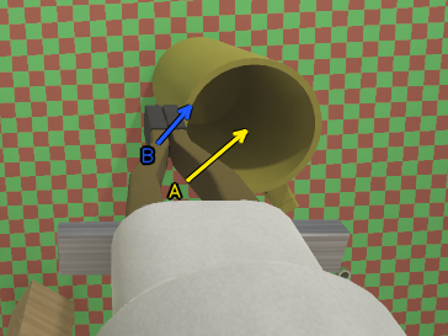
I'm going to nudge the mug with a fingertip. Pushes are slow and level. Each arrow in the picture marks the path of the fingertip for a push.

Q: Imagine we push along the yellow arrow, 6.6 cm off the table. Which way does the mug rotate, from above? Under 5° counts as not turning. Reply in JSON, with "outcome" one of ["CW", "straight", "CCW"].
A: {"outcome": "CCW"}
